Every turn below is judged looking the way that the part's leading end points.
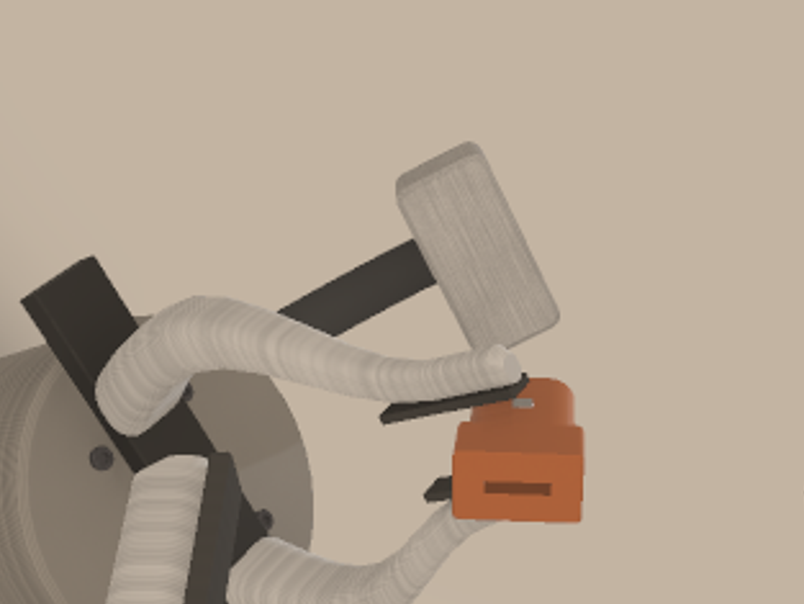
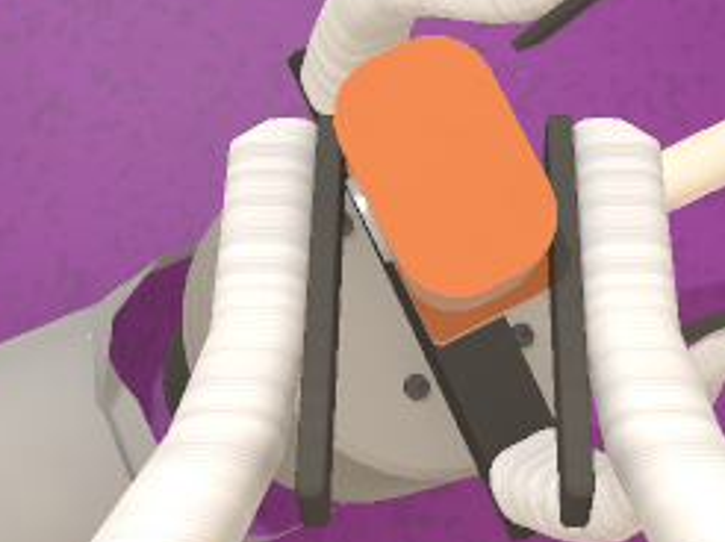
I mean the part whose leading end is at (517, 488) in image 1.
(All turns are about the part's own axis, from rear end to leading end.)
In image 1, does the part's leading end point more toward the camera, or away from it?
Toward
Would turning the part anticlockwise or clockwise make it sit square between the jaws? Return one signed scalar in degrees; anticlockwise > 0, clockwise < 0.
-27
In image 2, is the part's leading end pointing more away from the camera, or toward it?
Away
